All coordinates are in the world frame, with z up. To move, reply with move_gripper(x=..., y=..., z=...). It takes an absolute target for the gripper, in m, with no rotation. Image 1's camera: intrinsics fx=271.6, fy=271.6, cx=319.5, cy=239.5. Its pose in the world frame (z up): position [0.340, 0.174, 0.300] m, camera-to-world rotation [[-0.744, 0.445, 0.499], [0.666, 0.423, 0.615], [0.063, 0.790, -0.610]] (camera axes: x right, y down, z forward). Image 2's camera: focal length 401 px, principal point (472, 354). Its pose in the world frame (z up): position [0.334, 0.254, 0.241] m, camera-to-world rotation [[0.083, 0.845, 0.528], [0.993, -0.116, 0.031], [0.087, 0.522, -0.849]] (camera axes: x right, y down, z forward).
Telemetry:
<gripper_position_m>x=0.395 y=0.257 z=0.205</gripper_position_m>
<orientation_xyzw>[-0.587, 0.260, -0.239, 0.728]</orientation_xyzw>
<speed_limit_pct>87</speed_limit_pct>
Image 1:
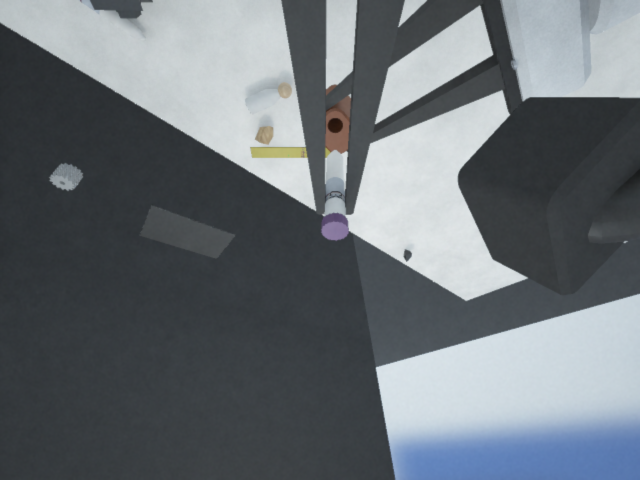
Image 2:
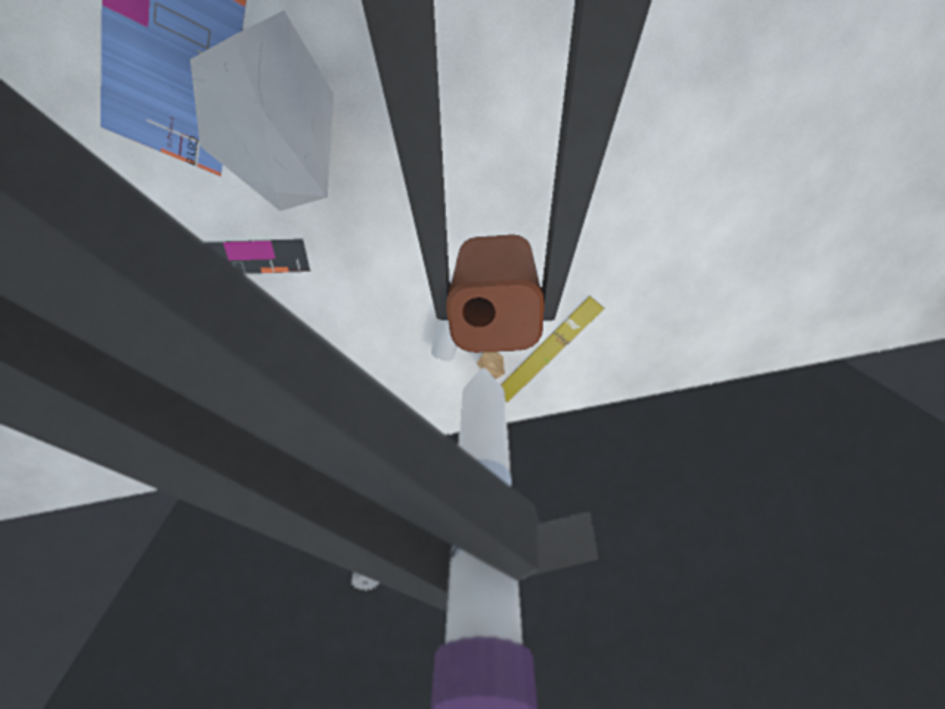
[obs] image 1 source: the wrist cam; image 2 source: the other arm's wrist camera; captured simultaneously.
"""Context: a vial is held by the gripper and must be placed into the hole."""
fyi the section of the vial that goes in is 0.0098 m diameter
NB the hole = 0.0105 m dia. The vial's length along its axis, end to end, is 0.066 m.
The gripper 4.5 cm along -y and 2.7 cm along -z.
move_gripper(x=0.395, y=0.212, z=0.178)
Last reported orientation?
[-0.587, 0.260, -0.239, 0.728]
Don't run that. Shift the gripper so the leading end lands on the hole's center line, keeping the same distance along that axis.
move_gripper(x=0.393, y=0.255, z=0.205)
